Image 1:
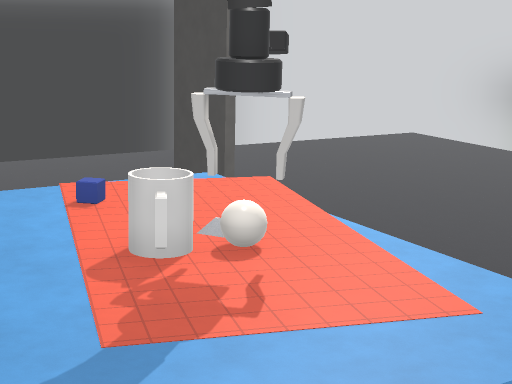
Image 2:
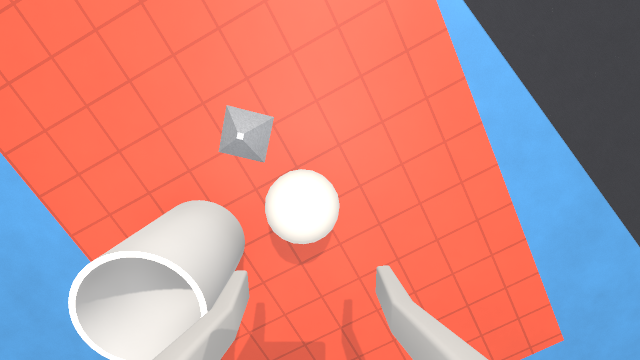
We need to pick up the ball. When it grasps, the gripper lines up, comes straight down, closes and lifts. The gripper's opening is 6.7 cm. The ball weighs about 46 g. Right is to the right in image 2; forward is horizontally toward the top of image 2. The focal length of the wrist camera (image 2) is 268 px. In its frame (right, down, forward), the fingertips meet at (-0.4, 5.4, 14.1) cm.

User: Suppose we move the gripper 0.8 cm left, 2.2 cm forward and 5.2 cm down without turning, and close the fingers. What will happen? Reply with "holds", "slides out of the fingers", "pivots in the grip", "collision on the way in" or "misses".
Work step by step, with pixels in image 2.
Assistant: Open fingertips: (250, 210) and (347, 208)
Their height above the table: 3.3 cm
Way in: clear.
The fingers overlap it by 2.0 cm from their tips.
Width at the pads: 5.0 cm
Once gripped, the pads press on it about 10° from head-on.
Weight: about 46 g
Center of mass: (302, 206), 0.1 cm horizontally from the middle of where it's gripped
The pads can hold that.
Answer: holds
